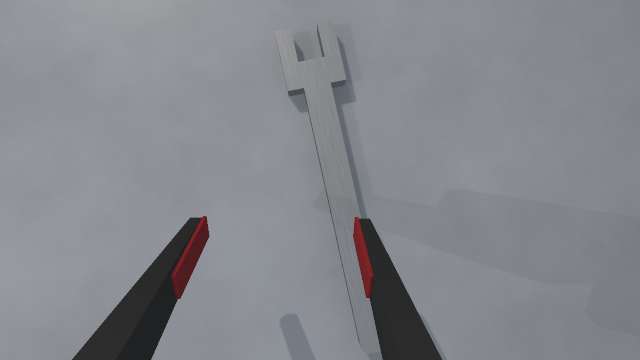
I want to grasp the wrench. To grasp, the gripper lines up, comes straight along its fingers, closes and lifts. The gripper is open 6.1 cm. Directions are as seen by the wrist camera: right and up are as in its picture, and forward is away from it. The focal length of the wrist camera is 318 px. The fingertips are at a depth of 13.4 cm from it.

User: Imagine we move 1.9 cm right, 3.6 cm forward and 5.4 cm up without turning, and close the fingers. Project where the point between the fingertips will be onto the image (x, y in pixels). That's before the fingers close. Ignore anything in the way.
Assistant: [326, 116]

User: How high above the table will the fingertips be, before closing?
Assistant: 1.3 cm

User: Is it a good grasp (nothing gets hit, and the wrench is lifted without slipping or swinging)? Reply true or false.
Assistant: false
